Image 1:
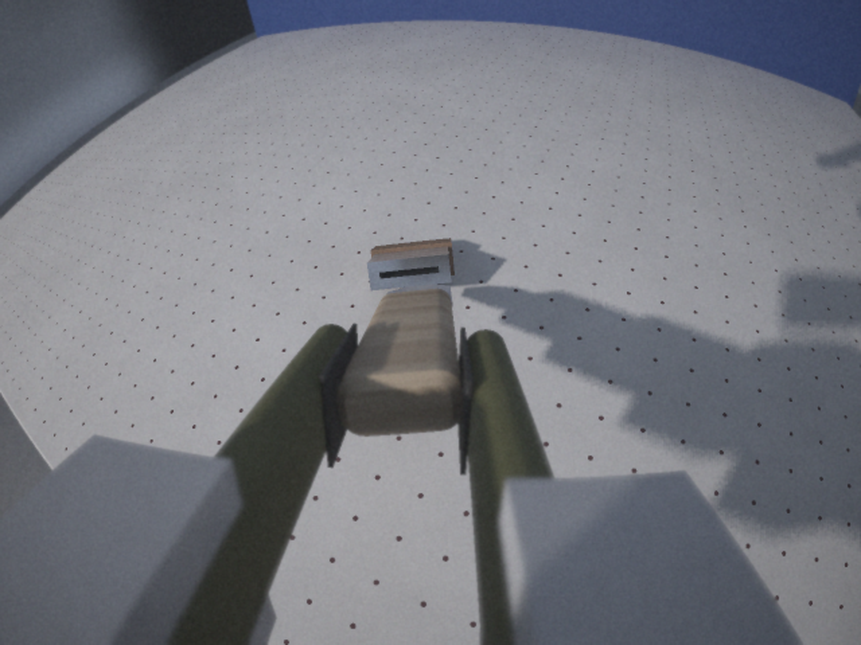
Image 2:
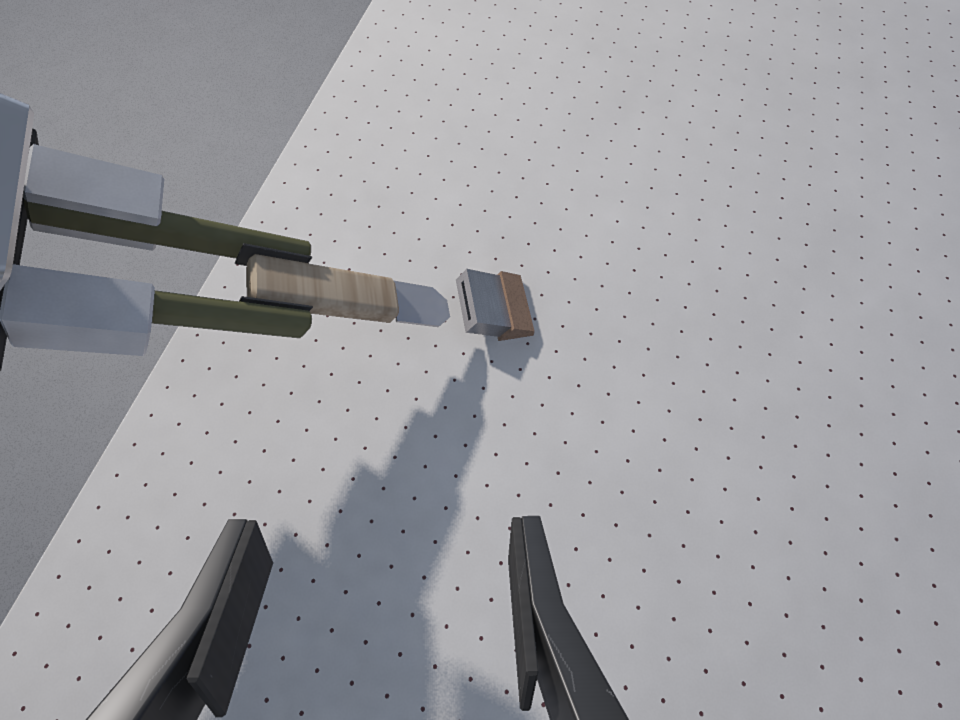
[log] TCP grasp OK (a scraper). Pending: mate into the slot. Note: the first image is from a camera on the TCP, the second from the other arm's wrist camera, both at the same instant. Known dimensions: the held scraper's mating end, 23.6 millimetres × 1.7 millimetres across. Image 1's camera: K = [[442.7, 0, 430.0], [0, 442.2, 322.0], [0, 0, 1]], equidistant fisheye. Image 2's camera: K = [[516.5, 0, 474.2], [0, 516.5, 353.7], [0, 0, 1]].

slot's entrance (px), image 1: [409, 272]
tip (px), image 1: [419, 286]
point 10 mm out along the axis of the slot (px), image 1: [407, 277]
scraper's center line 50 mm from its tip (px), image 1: [413, 324]
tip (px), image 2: [448, 308]
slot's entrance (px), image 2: [466, 300]
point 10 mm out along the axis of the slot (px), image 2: [450, 297]
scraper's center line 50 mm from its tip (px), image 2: [360, 296]
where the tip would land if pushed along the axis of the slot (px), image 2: [463, 311]
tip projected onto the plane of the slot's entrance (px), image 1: [421, 281]

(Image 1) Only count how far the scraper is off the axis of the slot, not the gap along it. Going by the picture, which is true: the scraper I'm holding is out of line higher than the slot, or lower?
lower

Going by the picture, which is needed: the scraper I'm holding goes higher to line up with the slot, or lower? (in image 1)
higher

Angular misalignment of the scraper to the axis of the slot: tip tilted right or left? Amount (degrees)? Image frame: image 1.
left, 1 degree

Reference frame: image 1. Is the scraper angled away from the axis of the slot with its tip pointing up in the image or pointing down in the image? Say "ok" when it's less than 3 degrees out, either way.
ok

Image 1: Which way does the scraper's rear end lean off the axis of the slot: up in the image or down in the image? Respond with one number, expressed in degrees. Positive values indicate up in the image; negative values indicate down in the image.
+1

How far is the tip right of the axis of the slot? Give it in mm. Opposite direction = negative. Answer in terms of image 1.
+4.9

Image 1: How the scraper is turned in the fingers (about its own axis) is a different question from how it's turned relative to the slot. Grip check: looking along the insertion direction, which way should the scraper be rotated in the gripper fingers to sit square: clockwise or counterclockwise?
Clockwise

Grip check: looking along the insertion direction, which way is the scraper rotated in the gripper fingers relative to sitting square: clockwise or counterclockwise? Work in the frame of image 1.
Counterclockwise
